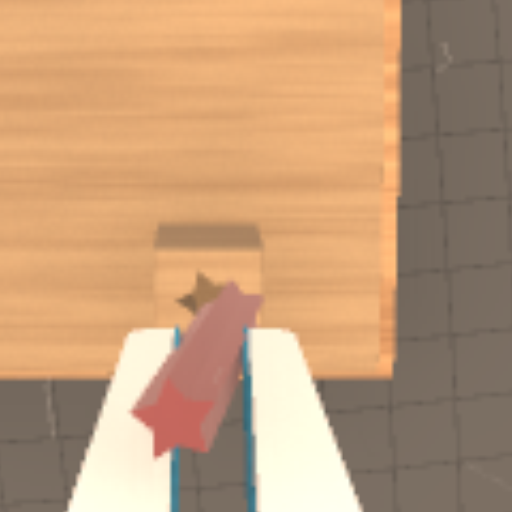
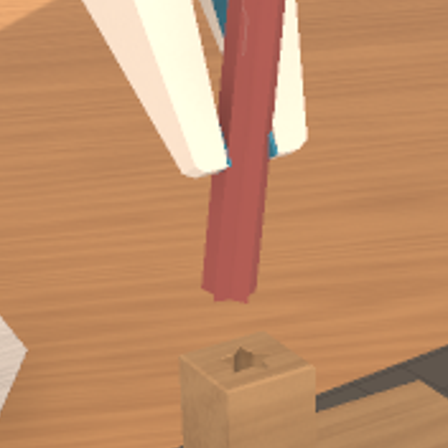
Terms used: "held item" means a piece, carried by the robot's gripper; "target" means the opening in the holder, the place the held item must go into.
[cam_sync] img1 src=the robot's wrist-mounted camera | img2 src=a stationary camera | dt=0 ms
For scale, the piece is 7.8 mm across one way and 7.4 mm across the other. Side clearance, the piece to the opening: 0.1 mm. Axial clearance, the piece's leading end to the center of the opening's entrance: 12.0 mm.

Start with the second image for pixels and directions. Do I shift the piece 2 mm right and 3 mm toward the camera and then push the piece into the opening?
No. That move goes the wrong way. Tilt the piece's back end 7° left and 4° toward the camera, pivoting on its leading end. Roll it 8° counterclockwise, as seen from its back end. Move the piece 2 mm right and 3 mm away from the camera. Then slide it straight in.
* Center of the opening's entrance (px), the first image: (208, 302)
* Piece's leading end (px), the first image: (235, 310)
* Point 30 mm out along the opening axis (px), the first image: (210, 358)
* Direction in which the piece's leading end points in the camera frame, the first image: [0.14, -0.14, 0.98]
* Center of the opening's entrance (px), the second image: (246, 359)
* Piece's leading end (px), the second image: (229, 293)
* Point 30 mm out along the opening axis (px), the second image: (239, 168)
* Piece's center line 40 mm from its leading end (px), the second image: (255, 20)
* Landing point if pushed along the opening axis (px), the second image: (232, 369)
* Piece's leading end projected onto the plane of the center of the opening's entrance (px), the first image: (233, 290)
